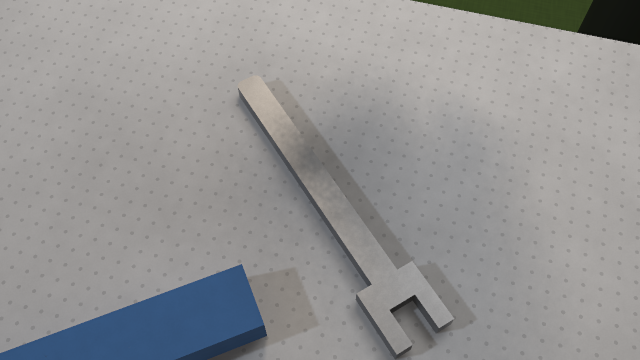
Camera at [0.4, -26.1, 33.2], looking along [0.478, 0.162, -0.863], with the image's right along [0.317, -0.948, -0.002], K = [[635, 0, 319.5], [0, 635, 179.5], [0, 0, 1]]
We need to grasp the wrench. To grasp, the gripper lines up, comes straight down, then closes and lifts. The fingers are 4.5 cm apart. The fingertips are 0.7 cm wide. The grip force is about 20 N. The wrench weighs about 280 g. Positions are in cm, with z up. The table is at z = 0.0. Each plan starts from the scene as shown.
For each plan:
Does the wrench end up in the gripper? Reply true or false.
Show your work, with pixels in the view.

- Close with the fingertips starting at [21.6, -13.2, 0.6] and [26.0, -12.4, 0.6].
Open fingertips: [234, 110] and [247, 56]
Their height above the table: 0.6 cm
Way in: clear.
The fingers overlap it by 0.4 cm from their tips.
They only catch its edge, so the first finger pushes it aside.
Answer: false

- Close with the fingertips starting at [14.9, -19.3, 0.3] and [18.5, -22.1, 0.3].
Open fingertips: [288, 229] and [353, 191]
Their height above the table: 0.3 cm
Way in: clear.
The fingers overlap it by 0.6 cm from their tips.
Width at the pads: 1.6 cm
Once gripped, the pads press on it head-on.
Weight: about 280 g
Center of mass: [334, 208], 0.4 cm horizontally from the middle of where it's gripped
The pads can hold that.
Answer: true

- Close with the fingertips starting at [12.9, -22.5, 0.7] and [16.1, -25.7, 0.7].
Open fingertips: [331, 275] and [402, 241]
Their height above the table: 0.7 cm
Way in: clear.
The fingers overlap it by 0.3 cm from their tips.
Width at the pads: 1.6 cm
Once gripped, the pads press on it head-on.
Weight: about 280 g
Center of mass: [334, 208], 3.7 cm horizontally from the middle of where it's gripped
The pads can hold that.
Answer: true

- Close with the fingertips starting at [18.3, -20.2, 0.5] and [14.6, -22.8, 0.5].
Open fingertips: [321, 183] and [344, 249]
Their height above the table: 0.5 cm
Way in: a finger hits the wrench at [315, 180].
Answer: false

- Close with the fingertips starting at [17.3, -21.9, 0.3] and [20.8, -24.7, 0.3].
Open fingertips: [343, 208] and [405, 171]
Their height above the table: 0.3 cm
Way in: a finger hits the wrench at [347, 207].
Answer: false

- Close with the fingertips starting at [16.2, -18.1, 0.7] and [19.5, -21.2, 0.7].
Open fingertips: [276, 201] and [344, 169]
Their height above the table: 0.7 cm
Way in: clear.
The fingers overlap it by 0.3 cm from their tips.
Width at the pads: 1.6 cm
Once gripped, the pads press on it head-on.
Weight: about 280 g
Center of mass: [334, 208], 1.9 cm horizontally from the middle of where it's gripped
The pads can hold that.
Answer: true
